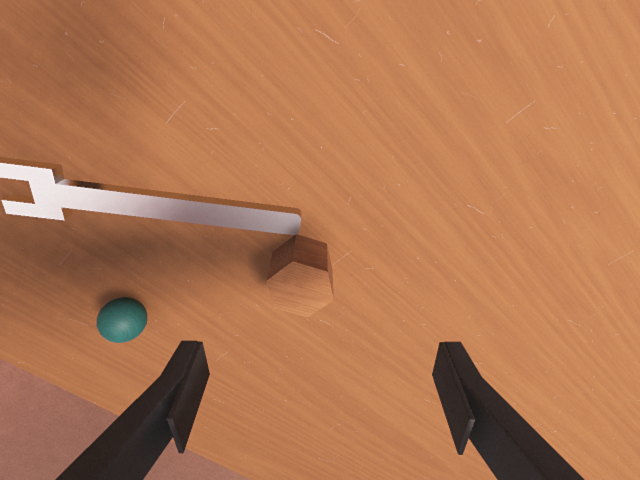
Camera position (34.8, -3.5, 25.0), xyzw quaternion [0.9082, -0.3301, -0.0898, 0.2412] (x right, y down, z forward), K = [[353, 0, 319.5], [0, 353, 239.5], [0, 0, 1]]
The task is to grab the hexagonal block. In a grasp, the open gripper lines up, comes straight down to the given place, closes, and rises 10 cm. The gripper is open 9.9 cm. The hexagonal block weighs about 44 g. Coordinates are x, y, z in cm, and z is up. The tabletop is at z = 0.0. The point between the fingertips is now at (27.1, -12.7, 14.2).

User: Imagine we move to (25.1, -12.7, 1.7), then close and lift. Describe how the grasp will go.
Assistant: It slips out as the fingers close.
